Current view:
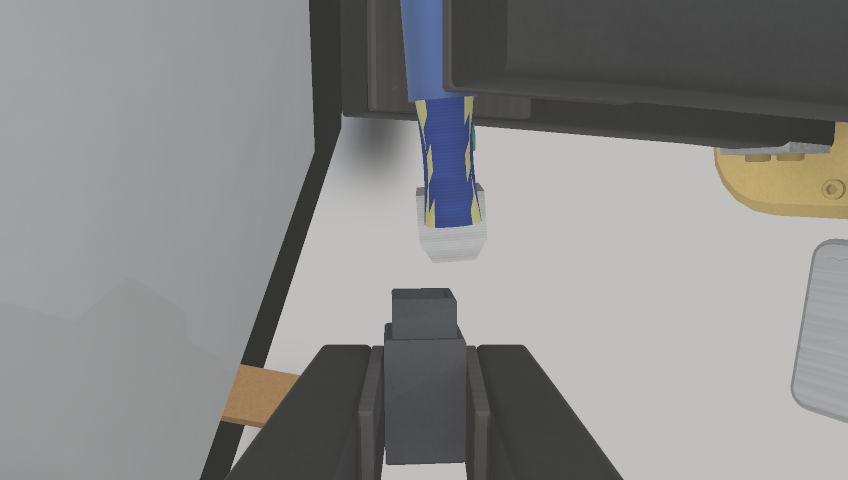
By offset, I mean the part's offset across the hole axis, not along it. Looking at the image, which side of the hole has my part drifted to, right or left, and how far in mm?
Right, 4.8 mm
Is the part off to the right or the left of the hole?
It's off to the right.
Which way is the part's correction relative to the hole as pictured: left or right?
Left
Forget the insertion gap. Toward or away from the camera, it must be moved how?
Away from the camera
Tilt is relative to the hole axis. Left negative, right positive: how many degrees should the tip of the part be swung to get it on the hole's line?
-4°
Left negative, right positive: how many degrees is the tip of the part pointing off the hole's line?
4°
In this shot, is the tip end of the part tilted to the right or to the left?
It's tilted to the right.
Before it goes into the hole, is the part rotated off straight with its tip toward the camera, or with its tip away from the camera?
It's rotated with its tip away from the camera.
